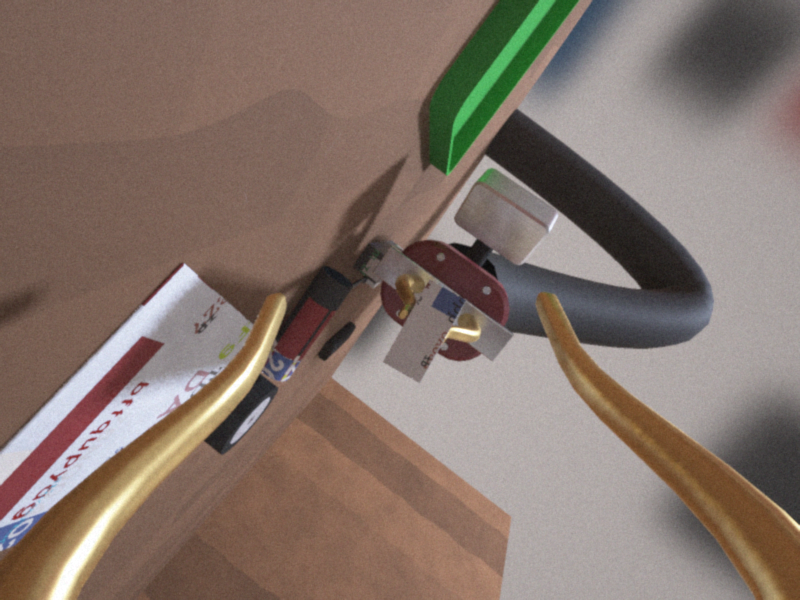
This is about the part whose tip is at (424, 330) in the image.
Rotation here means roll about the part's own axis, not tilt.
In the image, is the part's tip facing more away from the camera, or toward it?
toward
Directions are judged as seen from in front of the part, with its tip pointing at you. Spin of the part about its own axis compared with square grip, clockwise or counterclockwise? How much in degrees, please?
counterclockwise, 7 degrees
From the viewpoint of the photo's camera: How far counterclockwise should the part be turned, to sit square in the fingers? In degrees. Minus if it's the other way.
-7
